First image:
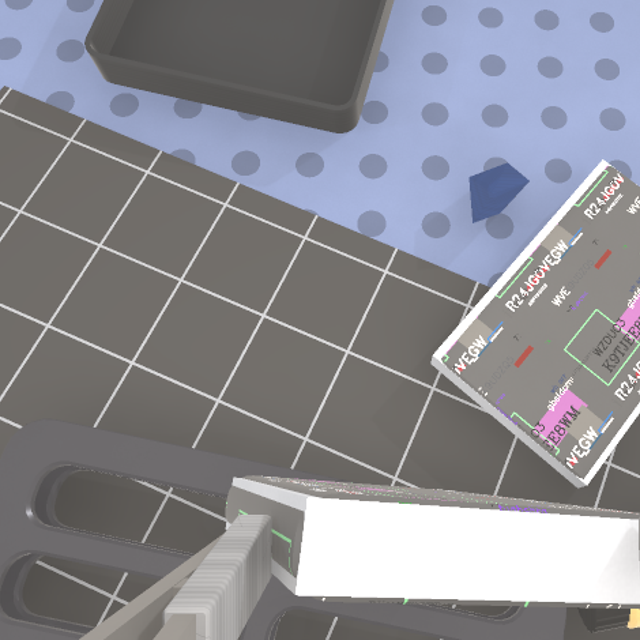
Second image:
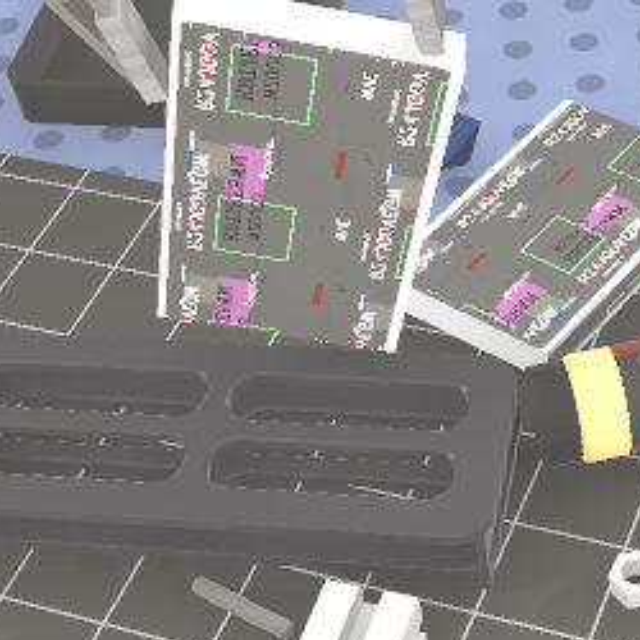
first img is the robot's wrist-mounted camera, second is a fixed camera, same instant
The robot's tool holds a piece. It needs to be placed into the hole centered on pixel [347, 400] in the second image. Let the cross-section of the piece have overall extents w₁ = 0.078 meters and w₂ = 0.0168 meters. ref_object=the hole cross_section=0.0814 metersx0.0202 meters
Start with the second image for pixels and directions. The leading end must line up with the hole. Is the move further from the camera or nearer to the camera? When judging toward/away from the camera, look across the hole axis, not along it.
Nearer
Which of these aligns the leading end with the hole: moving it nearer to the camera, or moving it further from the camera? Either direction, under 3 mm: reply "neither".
Nearer
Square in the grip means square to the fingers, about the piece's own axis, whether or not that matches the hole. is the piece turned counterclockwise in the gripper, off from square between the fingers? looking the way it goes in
no
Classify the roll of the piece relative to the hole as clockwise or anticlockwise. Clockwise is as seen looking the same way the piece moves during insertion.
Anticlockwise
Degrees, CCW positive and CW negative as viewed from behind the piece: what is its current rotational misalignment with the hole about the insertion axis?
8°
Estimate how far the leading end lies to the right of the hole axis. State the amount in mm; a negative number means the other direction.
-15.6
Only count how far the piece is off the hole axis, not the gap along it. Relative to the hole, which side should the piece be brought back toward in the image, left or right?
Right
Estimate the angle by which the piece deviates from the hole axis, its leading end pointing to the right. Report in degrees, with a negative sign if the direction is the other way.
-15
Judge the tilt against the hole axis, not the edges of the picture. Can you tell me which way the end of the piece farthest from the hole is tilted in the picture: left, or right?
Right
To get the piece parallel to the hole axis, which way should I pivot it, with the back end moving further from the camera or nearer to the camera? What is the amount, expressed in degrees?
9 degrees further
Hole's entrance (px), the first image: [408, 568]
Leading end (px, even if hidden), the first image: [351, 510]
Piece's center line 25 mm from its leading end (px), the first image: [372, 516]
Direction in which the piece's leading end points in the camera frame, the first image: [-0.36, 0.25, 0.90]
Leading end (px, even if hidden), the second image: [278, 316]
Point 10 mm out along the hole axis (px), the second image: [342, 379]
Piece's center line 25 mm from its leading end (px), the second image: [285, 265]
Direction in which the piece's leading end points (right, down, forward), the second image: [-0.22, 0.49, 0.84]
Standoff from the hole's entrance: 23.5 mm
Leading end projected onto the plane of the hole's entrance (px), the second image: [291, 367]
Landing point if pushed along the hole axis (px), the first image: [354, 513]
